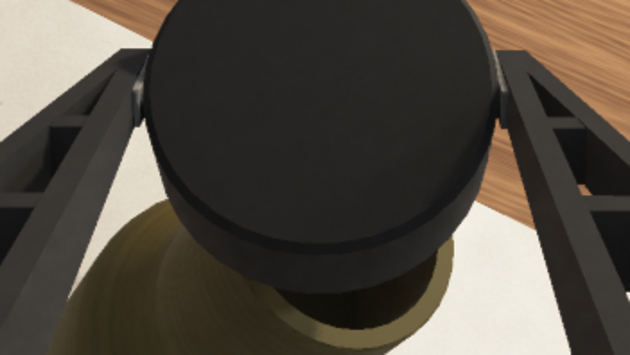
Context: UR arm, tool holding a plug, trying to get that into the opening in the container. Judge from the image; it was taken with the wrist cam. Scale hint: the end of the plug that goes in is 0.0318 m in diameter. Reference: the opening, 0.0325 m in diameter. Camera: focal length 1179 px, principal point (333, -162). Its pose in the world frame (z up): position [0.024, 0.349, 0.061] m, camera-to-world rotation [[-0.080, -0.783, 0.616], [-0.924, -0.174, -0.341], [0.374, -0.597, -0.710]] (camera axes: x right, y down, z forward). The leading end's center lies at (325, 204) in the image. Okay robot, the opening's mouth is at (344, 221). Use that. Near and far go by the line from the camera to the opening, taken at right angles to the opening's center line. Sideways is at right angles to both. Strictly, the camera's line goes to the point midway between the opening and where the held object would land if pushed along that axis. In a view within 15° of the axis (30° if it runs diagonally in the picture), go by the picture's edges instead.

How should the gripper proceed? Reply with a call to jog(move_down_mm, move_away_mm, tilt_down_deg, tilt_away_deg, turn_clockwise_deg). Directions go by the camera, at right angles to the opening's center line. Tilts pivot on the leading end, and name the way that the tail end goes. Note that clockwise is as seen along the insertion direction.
jog(3.9, 4.1, 16, 16, 0)

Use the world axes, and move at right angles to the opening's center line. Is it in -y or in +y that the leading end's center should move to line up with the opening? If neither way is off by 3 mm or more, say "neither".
-y

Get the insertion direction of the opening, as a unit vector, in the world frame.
[0.00, 0.00, -1.00]

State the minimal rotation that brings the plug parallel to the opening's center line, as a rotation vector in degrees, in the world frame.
[22, -2, 0]
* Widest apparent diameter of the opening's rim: 215 px
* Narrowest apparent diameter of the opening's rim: 181 px
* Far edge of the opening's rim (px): (404, 160)
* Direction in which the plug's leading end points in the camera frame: [0.01, 0.64, 0.77]
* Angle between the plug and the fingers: 50°
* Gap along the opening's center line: 6.2 mm
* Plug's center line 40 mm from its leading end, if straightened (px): (441, 85)
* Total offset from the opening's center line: 5.6 mm
